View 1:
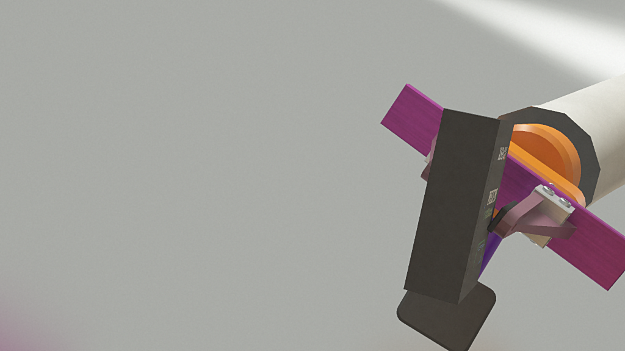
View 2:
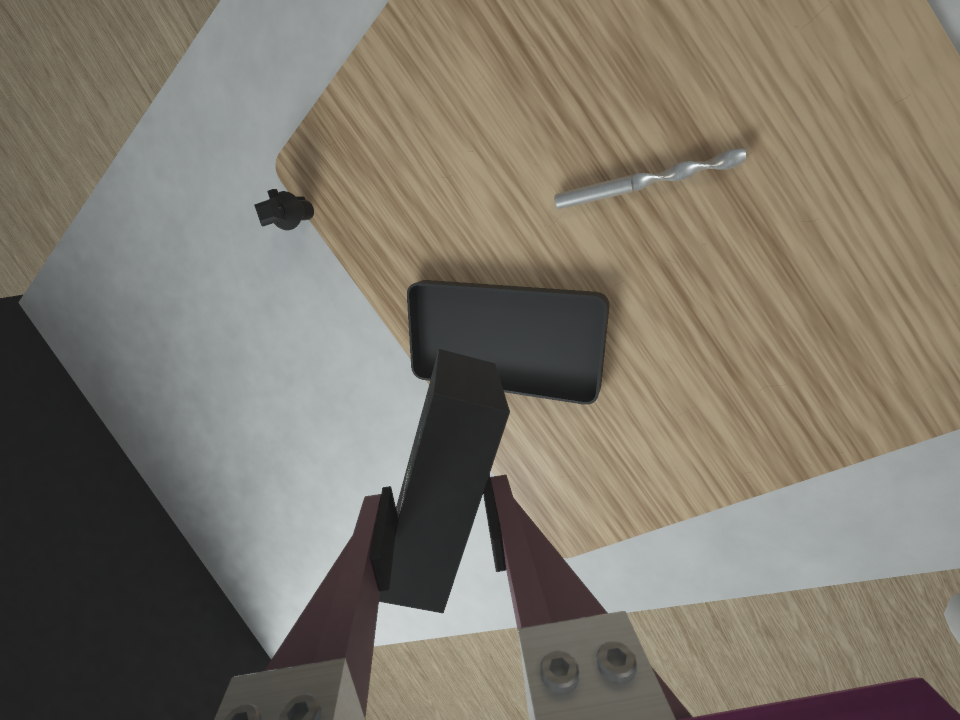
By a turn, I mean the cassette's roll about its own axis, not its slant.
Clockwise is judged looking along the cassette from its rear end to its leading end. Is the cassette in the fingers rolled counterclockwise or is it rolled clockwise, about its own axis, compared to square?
clockwise
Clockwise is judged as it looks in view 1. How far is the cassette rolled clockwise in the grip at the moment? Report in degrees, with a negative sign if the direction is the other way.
-23
